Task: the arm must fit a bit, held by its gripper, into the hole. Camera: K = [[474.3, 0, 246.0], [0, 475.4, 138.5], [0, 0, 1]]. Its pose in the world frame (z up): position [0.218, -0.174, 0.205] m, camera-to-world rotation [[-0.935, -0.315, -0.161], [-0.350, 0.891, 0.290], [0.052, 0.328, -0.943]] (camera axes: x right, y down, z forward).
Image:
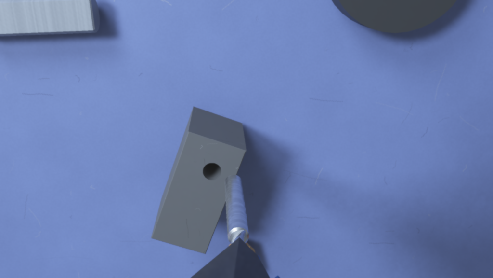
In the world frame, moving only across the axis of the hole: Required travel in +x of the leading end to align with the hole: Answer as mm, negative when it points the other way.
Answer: 7.6
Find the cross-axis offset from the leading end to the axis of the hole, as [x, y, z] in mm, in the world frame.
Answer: [7.6, 2.3, 0.0]
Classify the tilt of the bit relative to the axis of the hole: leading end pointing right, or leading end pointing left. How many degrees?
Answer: Left, 1°
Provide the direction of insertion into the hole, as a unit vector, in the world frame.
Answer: [0.00, 0.00, -1.00]
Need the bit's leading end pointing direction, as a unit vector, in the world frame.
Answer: [0.02, -0.02, -1.00]
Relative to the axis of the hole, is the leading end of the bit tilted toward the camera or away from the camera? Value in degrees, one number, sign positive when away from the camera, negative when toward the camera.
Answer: -1
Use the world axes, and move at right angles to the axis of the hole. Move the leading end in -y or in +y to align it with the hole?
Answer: +y
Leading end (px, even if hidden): (233, 181)
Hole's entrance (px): (212, 171)
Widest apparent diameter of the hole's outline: 19 px
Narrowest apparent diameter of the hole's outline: 17 px
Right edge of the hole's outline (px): (221, 171)
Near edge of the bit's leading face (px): (233, 175)
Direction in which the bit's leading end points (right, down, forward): [-0.07, -0.35, 0.93]
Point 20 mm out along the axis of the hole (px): (211, 194)
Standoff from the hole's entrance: 8.9 mm
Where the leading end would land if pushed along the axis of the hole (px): (232, 172)
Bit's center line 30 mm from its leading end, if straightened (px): (235, 221)
